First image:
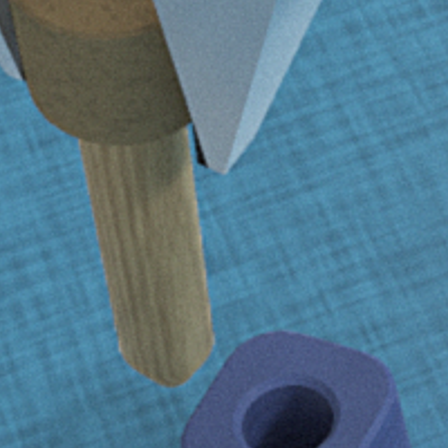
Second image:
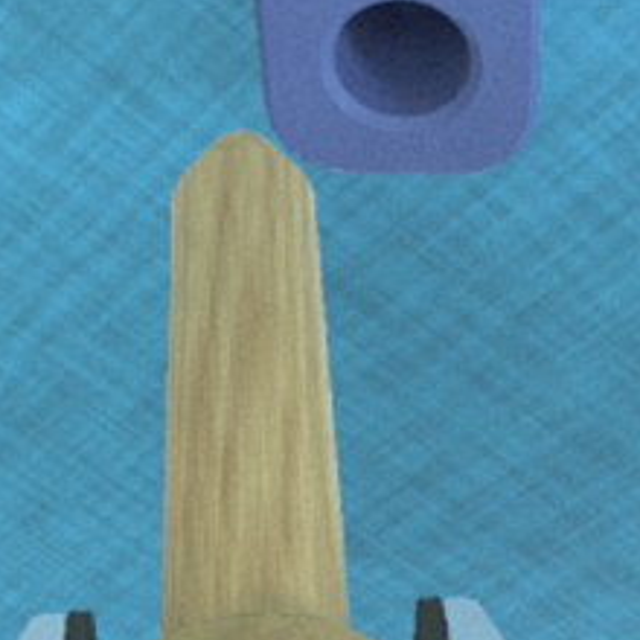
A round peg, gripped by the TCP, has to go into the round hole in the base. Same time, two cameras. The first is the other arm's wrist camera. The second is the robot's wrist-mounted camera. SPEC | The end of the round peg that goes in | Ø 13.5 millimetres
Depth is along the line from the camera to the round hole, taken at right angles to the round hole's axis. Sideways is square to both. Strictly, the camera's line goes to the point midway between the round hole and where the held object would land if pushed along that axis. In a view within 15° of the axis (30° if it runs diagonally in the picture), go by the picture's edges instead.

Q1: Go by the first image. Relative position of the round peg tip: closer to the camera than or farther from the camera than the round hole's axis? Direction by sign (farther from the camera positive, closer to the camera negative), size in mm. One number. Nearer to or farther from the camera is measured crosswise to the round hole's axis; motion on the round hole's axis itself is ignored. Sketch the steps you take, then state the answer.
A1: The first image: tip at (171, 370), round hole at (286, 417)
The second image: tip at (242, 155), round hole at (400, 65)
Let g be the gap along the axis, d the offset away from the first image's camera, and s the offset to the right in the first image
s ≈ -13.6 mm
In the first image it looks 11.7 mm out along the axis: 0.61 g + 0.79 d + 0.03 s = 11.7
In the second image it looks 10.8 mm out along the axis: 0.54 g - 0.51 d - 0.66 s = 10.8
Solving: g = 10.3 mm, d = 7.4 mm
So: +7.4
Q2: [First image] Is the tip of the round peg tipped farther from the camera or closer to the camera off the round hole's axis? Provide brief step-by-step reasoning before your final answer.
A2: If it were straight, the round peg would be seen about 40° from end-on
It's seen about 33° from end-on
Its tail end leans 40 - 33 = 7° closer to the camera, so its tip points farther from the camera
So: Farther
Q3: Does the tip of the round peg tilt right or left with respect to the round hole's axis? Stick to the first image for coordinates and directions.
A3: Left
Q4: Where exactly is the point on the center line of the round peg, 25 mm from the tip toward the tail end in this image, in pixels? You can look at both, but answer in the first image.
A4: (155, 271)
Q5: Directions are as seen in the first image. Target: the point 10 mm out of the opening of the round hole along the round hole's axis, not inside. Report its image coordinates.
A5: (273, 377)
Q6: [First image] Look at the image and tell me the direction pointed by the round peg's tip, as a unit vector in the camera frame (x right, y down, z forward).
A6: [-0.11, 0.50, 0.86]
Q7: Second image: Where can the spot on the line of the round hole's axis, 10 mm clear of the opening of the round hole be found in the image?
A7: (392, 122)
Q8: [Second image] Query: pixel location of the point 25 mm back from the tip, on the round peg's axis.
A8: (247, 323)
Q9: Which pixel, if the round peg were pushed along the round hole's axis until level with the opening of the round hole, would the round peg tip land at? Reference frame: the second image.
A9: (257, 97)
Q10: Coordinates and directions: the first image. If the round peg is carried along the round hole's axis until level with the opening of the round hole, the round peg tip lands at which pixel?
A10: (187, 410)
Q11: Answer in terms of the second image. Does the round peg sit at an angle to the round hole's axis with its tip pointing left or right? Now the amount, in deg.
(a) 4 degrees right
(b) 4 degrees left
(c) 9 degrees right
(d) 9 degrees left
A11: d
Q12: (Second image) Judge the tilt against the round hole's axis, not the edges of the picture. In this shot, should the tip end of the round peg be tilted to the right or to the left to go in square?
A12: It should be tilted to the right.
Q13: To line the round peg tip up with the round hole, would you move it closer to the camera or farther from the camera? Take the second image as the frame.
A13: Closer
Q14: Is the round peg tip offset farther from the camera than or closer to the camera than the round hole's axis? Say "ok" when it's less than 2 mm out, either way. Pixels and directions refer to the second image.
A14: Farther
